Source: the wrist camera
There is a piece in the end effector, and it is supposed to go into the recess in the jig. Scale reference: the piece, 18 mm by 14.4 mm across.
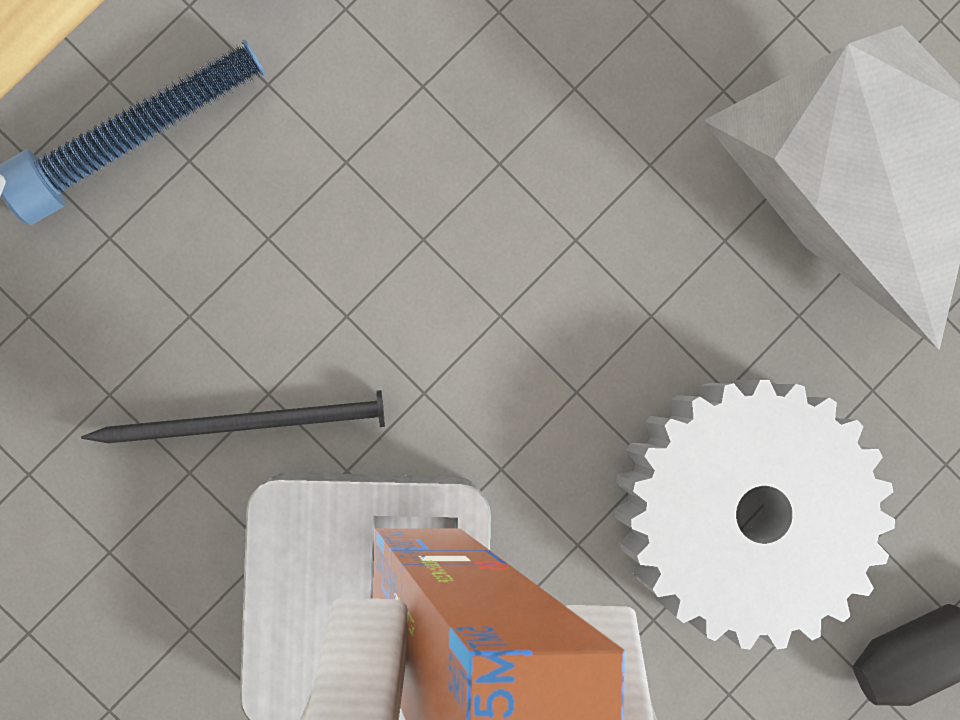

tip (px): [416, 582]
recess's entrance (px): [414, 569]
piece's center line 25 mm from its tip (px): [439, 613]
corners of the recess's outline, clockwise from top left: [373, 515], [458, 517], [455, 622], [369, 621]
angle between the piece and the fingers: 29°
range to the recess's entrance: 20.8 cm
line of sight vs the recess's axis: 10°
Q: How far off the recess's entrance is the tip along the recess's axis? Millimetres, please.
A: Can't tell exactly when looking along the axis: about 9 to 31 mm. A look from the side would settle it.
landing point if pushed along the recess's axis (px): [414, 561]
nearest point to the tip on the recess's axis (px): [415, 591]
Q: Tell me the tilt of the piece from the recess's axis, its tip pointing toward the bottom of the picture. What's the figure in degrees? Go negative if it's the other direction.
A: 0
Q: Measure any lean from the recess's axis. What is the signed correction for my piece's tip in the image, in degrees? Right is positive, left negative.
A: 7°
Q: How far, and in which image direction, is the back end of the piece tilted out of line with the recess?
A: 7° to the right
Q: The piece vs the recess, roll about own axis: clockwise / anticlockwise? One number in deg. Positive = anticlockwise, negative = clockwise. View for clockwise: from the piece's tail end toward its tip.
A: 0
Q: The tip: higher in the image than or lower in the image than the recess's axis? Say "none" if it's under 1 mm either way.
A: higher
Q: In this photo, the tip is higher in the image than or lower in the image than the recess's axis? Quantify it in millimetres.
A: higher, 1.4 mm
